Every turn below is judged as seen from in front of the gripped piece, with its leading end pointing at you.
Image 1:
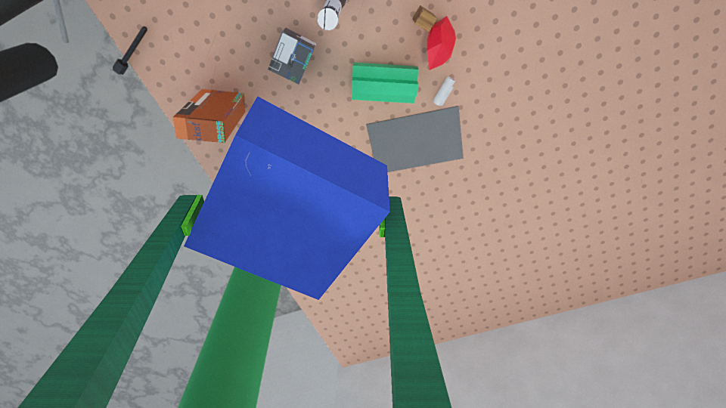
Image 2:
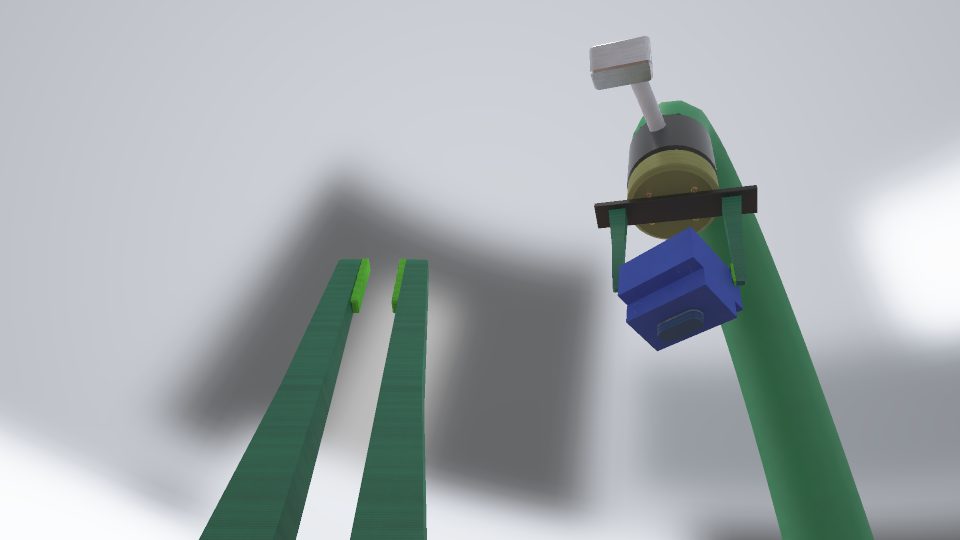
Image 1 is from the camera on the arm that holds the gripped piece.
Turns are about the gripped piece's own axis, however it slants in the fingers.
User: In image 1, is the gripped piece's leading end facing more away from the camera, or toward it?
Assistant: away
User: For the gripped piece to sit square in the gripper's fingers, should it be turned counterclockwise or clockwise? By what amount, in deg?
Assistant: 31° clockwise
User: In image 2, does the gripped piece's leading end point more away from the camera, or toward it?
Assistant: toward
